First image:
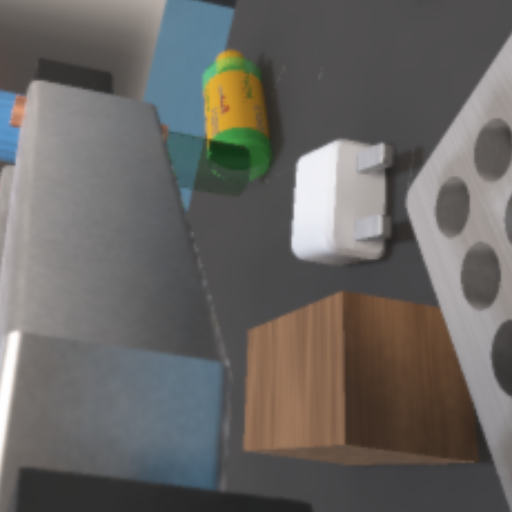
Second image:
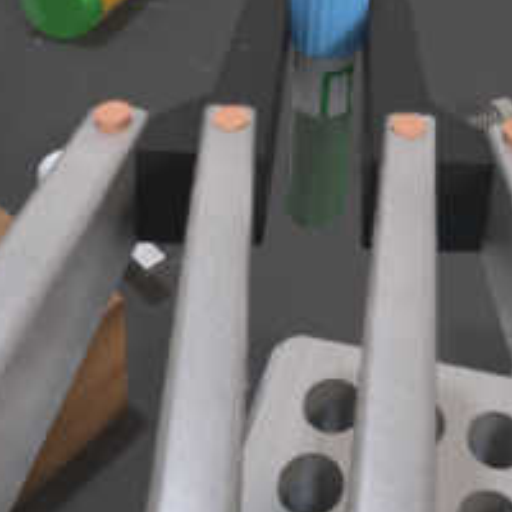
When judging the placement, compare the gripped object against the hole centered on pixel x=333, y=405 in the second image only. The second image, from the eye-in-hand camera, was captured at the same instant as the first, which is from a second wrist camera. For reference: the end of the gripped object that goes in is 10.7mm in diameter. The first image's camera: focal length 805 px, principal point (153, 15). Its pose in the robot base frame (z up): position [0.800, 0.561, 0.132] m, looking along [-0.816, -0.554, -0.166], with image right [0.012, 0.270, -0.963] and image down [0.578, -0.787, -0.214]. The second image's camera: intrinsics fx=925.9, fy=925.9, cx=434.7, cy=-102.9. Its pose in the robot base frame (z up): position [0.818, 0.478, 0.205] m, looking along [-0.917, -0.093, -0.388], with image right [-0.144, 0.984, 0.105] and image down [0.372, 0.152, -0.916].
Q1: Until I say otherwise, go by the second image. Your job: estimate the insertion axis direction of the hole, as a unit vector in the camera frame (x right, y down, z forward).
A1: [-0.11, 0.92, 0.39]
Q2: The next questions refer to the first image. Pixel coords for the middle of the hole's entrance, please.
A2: (452, 207)
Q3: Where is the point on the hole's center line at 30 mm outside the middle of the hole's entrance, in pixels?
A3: (316, 180)
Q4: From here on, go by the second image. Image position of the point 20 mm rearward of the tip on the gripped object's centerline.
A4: (320, 125)
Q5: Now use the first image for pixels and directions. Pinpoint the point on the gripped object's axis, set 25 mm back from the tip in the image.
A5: (126, 149)
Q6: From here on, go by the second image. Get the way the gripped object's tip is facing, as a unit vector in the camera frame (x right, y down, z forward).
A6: [-0.11, 0.92, 0.39]
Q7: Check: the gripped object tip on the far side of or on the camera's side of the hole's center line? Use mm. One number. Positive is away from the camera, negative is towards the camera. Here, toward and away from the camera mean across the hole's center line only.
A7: 8
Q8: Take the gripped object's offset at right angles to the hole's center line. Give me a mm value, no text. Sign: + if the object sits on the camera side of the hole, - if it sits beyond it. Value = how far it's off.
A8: -8
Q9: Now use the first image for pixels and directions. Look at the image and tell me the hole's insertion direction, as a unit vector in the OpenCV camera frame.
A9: [0.96, 0.21, 0.17]
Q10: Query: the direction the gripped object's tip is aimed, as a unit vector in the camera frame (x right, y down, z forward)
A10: [0.96, 0.21, 0.17]
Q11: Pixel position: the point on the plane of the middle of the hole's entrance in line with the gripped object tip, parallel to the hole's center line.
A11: (424, 207)
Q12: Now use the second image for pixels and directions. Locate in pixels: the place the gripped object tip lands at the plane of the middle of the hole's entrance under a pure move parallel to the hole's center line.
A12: (303, 368)
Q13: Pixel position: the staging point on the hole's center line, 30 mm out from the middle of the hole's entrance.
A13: (343, 293)
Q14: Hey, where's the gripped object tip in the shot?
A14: (314, 211)
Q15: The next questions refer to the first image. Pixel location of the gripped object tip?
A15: (242, 172)
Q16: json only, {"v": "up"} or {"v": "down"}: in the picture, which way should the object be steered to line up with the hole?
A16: {"v": "up"}
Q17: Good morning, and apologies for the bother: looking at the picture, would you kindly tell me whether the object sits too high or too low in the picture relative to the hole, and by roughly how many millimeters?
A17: Too low, by 1 mm
